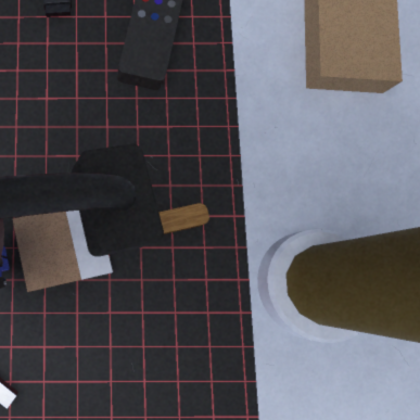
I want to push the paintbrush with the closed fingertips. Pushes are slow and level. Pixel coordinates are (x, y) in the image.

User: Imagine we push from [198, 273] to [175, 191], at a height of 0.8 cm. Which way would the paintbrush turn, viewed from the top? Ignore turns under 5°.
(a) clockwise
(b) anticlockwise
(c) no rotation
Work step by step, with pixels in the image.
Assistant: In the image, it goes mostly up.
The center of mass is at [92, 239].
The push's line passes right of the center of mass.
Pushing up, right of the center of mass, turns it counterclockwise.
Answer: b
